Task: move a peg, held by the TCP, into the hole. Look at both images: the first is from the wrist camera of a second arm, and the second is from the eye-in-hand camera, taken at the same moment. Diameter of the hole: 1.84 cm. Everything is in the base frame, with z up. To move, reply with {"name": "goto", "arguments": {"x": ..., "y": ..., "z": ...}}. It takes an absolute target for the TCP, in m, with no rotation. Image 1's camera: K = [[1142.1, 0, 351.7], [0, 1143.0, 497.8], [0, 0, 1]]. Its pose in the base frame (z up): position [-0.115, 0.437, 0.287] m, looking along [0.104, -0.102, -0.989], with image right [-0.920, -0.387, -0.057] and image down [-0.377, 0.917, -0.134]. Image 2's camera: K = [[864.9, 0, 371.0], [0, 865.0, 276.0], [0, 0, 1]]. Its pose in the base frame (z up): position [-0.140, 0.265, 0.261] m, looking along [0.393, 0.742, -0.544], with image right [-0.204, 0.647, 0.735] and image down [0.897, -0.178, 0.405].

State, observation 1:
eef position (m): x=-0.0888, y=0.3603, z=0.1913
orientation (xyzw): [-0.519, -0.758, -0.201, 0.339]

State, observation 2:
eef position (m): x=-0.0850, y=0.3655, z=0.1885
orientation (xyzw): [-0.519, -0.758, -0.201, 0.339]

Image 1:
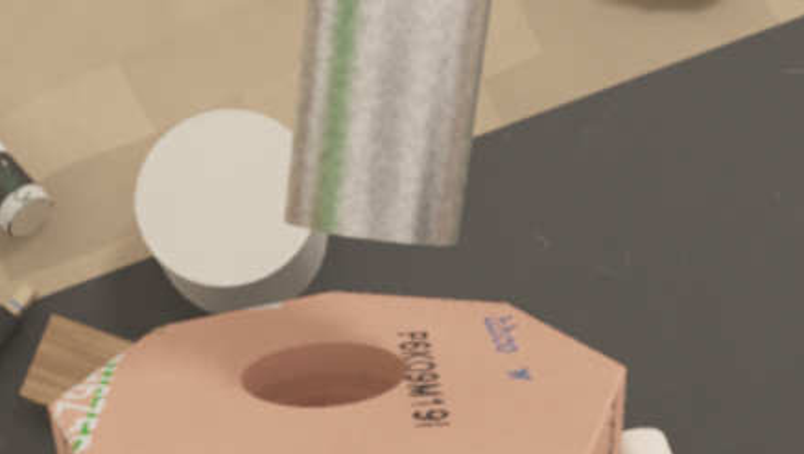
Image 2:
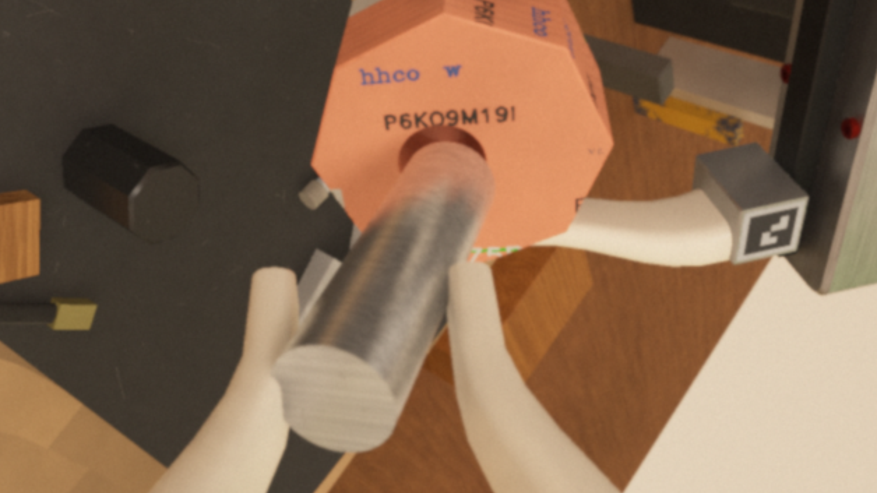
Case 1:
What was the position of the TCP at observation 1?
x=-0.0888, y=0.3603, z=0.1913
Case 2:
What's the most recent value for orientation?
[-0.519, -0.758, -0.201, 0.339]
